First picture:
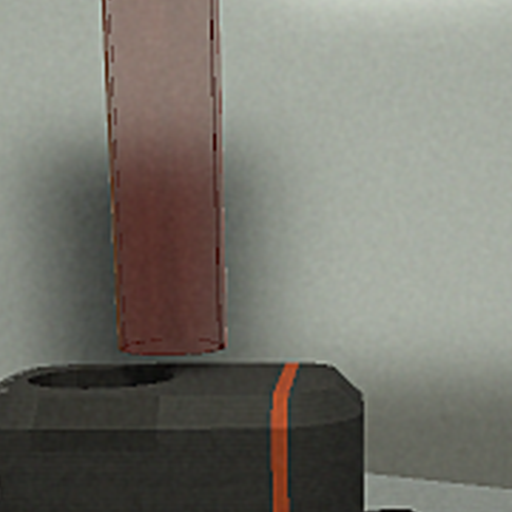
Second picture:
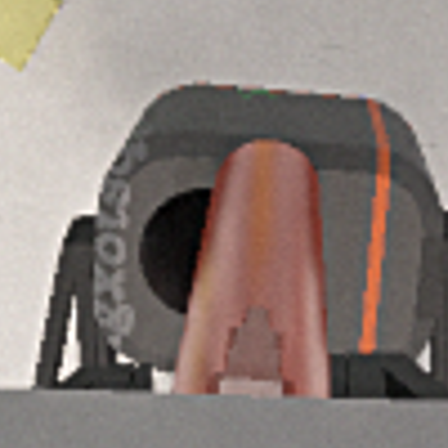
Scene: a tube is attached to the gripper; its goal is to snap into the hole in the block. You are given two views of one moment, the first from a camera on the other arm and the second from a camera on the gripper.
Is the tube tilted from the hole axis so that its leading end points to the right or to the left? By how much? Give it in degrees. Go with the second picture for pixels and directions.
0.2° left
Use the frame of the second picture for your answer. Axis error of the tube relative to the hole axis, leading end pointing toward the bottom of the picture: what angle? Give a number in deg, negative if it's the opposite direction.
-1.7
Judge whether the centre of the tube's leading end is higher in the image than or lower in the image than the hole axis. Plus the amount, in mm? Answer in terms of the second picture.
6.2 mm higher
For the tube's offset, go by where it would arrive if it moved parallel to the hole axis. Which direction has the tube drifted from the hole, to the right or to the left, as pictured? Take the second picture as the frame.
It has drifted to the right.
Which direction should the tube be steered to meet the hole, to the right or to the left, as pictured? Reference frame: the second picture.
It should be steered to the left.
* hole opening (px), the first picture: [102, 377]
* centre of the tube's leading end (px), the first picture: [172, 347]
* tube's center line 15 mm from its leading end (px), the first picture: [166, 178]
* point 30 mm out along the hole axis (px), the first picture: [84, 12]
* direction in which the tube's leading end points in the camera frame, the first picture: [0.02, 0.96, 0.27]
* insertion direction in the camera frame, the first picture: [0.02, 0.97, 0.24]
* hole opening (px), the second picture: [206, 254]
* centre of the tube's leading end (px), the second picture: [267, 192]
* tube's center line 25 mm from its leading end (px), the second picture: [262, 252]
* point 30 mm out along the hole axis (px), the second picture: [188, 326]
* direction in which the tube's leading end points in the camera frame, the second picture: [-0.01, -0.27, 0.96]
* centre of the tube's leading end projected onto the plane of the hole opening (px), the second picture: [267, 189]
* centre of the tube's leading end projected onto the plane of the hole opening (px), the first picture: [173, 366]
